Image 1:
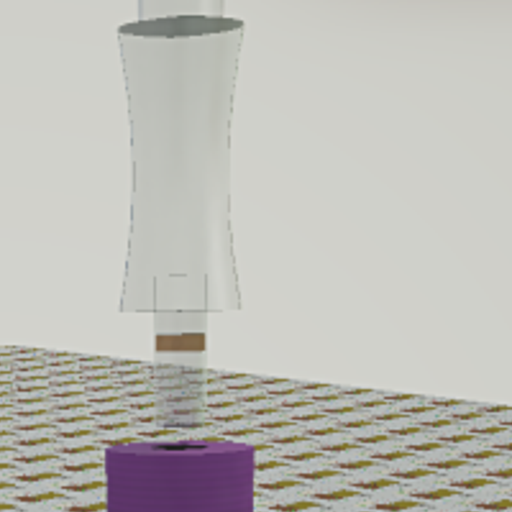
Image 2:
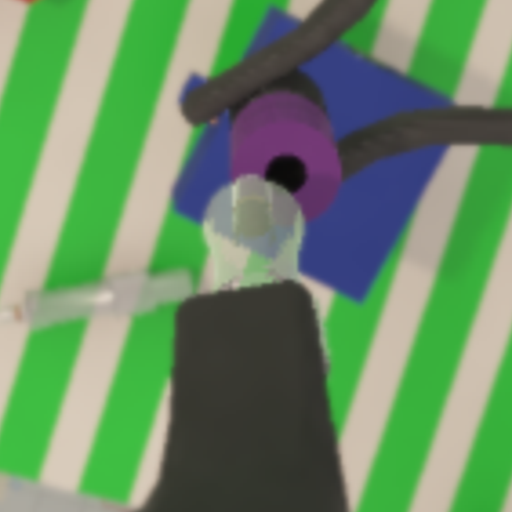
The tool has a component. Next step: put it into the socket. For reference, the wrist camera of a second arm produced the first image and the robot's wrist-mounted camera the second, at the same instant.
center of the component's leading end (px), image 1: (180, 425)
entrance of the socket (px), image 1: (179, 447)
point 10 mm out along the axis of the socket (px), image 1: (179, 325)
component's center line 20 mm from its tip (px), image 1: (180, 183)
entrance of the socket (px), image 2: (286, 174)
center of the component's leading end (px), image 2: (251, 192)
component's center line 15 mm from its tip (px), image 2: (254, 247)
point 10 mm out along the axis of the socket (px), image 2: (291, 208)
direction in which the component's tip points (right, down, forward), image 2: [0.01, -0.18, 0.98]
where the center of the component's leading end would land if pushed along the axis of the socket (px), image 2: (250, 187)
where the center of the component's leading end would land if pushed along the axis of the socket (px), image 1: (180, 442)
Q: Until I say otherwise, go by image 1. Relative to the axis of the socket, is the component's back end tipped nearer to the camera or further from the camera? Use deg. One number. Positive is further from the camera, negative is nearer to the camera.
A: 0.0
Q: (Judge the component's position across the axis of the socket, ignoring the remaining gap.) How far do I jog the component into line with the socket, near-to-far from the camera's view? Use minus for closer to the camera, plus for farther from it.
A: -4.2 mm
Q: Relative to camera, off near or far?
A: Far
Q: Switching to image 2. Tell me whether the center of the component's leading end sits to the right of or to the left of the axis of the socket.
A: left
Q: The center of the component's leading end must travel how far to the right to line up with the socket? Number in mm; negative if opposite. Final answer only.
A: 4.1
